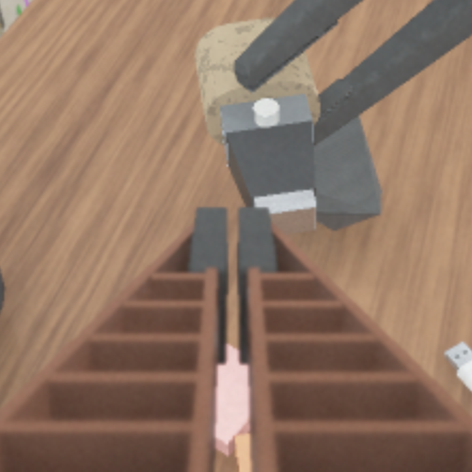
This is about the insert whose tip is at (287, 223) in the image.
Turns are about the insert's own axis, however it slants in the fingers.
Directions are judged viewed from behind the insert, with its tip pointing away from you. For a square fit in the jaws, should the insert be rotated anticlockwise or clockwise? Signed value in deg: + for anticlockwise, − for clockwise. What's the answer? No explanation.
-12.2
